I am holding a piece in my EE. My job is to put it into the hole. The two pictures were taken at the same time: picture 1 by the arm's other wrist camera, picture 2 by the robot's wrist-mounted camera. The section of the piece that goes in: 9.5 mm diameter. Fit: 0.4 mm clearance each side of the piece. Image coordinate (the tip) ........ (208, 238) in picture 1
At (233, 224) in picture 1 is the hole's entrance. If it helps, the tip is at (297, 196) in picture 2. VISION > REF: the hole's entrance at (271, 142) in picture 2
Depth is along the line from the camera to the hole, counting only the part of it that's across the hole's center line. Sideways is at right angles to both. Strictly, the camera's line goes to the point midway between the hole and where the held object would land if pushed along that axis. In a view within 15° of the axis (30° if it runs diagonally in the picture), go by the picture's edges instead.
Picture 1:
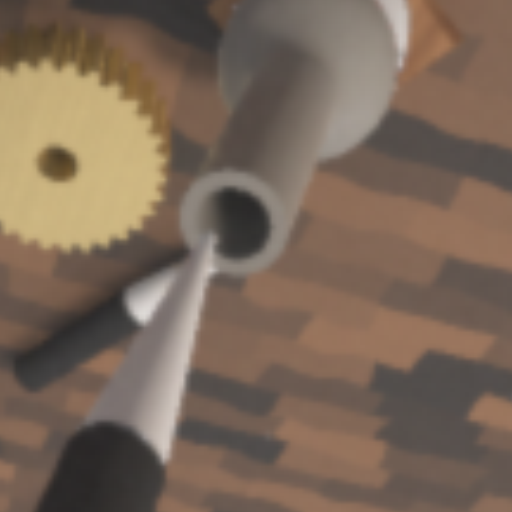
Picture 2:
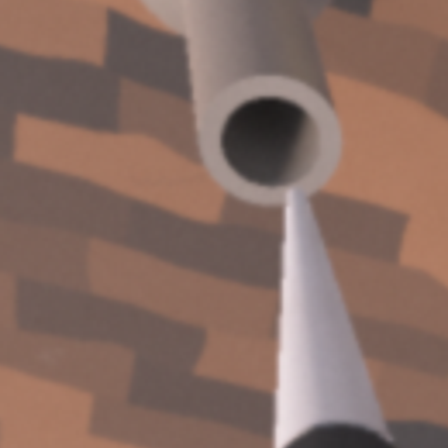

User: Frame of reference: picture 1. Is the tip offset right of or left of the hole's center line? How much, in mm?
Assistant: left, 2.1 mm

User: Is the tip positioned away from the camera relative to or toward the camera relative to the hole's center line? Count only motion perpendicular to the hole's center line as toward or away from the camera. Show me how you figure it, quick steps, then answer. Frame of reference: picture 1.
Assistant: Picture 1: tip at (208, 238), hole at (233, 224)
Picture 2: tip at (297, 196), hole at (271, 142)
Let g be the gap along the axis, d the offset away from picture 1's camera, and s the offset to the right in picture 1
s ≈ -2.1 mm
In picture 1 it looks 2.9 mm out along the axis: 0.5 g + 0.87 d + 0.01 s = 2.9
In picture 2 it looks 5.3 mm out along the axis: 0.48 g - 0.81 d - 0.34 s = 5.3
Solving: g = 7.7 mm, d = -1.1 mm
Answer: toward

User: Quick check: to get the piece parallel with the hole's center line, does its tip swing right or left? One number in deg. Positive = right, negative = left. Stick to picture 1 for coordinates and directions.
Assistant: 2
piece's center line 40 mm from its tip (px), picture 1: (123, 444)
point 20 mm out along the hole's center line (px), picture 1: (196, 304)
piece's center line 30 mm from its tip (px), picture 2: (322, 373)
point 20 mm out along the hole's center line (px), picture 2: (291, 249)
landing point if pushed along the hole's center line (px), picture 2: (289, 157)
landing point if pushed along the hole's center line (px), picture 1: (222, 210)

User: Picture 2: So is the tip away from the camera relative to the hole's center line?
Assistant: yes

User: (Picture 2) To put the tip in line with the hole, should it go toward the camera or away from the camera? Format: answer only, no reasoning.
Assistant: toward
